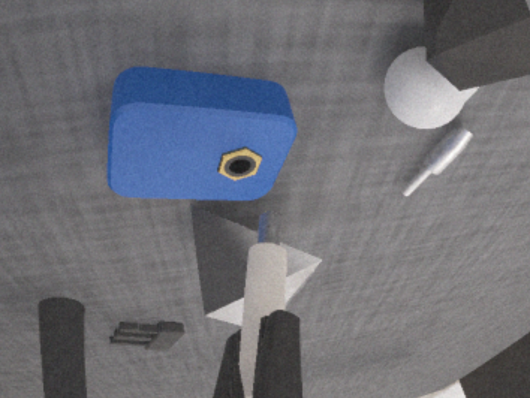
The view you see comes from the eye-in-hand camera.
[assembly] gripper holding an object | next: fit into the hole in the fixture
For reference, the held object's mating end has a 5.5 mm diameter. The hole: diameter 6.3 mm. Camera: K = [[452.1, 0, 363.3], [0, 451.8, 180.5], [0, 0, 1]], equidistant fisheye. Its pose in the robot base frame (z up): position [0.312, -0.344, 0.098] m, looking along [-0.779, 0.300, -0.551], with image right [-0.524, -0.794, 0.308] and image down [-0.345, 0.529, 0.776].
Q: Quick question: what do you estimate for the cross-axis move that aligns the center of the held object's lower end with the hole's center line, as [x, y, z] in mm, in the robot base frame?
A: [0.4, 6.3, 0.0]
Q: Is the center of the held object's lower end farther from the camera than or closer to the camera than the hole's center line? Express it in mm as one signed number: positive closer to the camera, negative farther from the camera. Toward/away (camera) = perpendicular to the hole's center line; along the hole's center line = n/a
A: 3.5
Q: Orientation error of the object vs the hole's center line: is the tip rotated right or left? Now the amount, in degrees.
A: right, 15°
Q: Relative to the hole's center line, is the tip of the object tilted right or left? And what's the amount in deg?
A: right, 15°
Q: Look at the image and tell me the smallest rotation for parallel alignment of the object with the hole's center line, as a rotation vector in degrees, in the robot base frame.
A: [9, -13, 0]
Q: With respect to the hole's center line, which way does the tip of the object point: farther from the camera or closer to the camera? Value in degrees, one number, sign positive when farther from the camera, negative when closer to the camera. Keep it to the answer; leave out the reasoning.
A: 5
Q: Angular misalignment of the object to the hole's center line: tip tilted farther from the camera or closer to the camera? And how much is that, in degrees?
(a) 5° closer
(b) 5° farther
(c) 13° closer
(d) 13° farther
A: b
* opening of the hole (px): x=240, y=166
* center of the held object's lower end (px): x=271, y=215
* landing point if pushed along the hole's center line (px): x=256, y=154
